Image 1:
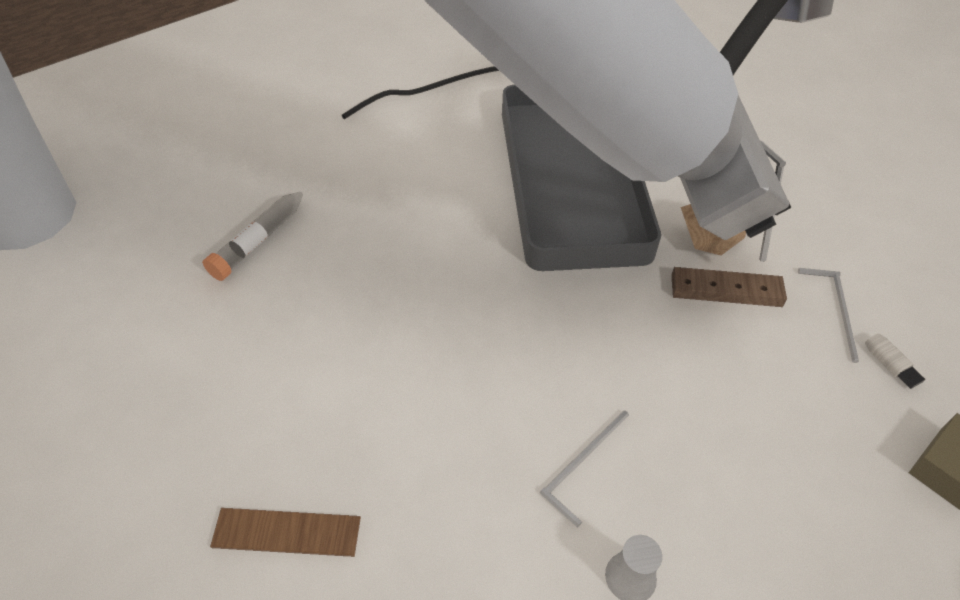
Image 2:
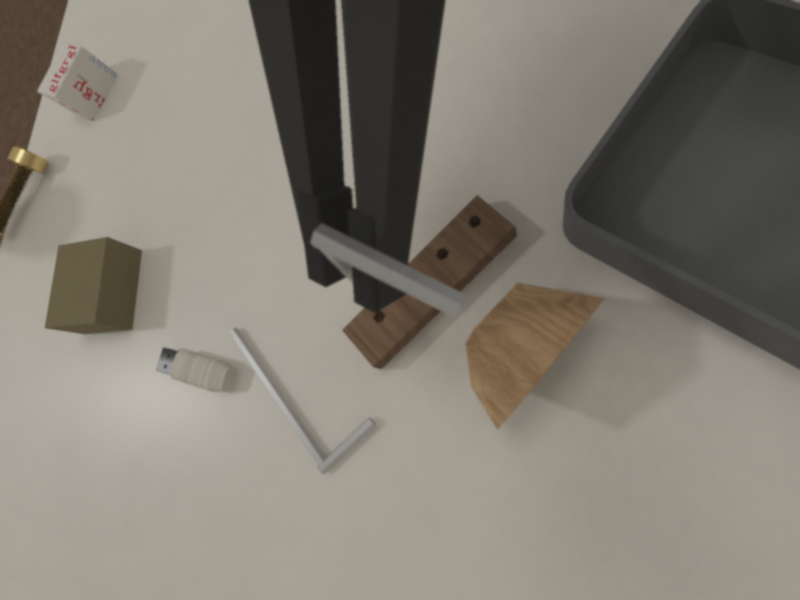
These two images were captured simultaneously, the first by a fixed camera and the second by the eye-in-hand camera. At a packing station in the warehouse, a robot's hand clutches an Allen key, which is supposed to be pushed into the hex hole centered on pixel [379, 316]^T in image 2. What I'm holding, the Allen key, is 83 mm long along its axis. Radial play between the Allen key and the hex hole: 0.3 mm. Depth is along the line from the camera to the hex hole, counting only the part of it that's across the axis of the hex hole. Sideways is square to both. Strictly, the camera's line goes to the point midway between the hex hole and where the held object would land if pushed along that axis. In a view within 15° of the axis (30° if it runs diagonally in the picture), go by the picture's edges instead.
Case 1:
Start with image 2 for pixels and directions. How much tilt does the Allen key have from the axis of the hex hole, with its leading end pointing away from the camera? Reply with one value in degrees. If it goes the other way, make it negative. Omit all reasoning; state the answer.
+13

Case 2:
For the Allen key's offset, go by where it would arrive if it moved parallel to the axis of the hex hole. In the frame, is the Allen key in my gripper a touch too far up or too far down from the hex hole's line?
up

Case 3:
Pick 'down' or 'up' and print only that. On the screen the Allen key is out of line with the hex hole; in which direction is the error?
up

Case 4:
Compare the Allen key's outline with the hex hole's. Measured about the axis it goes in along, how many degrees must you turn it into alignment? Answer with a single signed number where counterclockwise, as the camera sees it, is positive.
-19 degrees

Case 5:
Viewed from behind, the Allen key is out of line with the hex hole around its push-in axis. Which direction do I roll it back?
Clockwise

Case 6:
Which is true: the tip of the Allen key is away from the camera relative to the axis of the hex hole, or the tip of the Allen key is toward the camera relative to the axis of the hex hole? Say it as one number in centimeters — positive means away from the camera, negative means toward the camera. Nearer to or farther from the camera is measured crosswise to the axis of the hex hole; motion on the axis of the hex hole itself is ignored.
-0.85

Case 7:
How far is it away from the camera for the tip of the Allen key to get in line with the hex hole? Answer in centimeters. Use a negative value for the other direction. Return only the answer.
+0.85
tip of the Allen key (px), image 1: x=762, y=260
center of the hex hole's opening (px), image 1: x=763, y=288
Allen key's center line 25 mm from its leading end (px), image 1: x=767, y=231
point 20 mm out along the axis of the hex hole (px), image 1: x=772, y=270
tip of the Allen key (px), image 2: x=382, y=304
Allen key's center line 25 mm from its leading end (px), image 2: x=371, y=292
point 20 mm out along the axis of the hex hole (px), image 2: x=361, y=307
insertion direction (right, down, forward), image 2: [0.31, 0.22, 0.93]
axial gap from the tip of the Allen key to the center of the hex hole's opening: 2.31 cm
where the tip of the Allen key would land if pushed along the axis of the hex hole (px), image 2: x=401, y=316
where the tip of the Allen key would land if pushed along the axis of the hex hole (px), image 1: x=753, y=280
